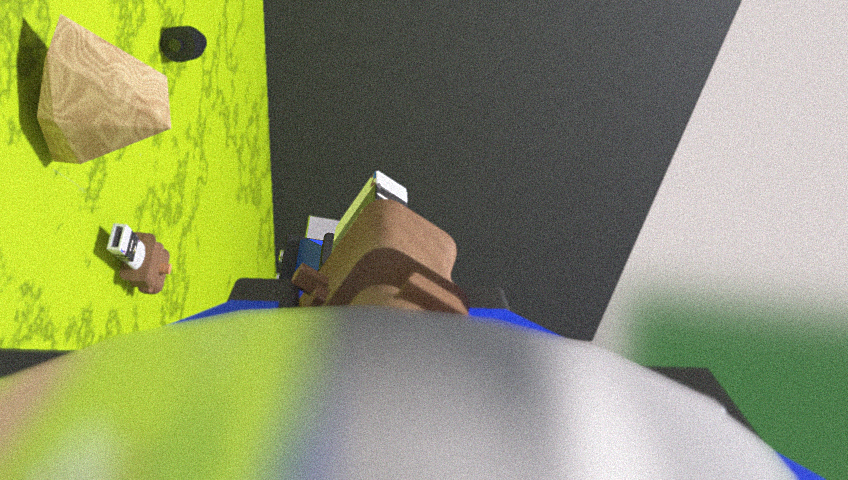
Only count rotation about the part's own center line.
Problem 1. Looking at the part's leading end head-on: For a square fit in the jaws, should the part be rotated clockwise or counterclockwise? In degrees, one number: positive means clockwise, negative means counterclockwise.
31

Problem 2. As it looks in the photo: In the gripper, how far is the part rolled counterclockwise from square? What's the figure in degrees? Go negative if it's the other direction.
-31
